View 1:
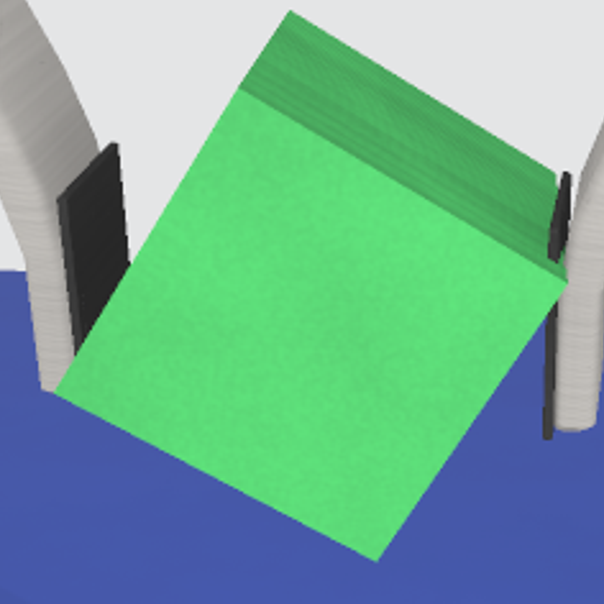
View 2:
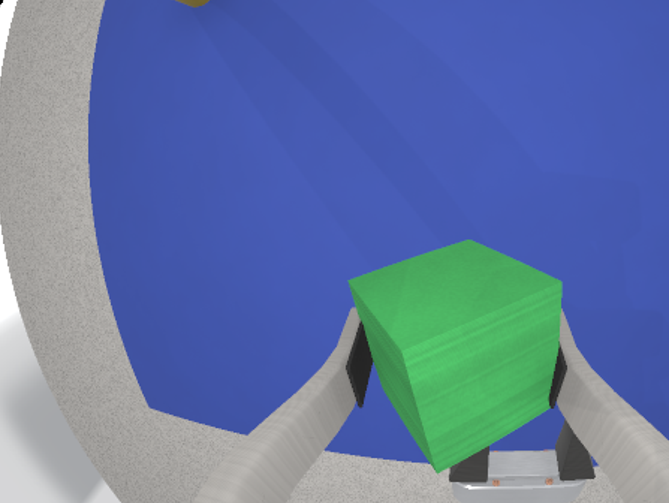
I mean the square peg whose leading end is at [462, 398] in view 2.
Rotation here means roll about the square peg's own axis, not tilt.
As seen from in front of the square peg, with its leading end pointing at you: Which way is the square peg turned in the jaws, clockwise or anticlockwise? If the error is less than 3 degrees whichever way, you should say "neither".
Clockwise

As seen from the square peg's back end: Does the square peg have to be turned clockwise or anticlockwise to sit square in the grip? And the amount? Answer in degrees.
31 degrees clockwise
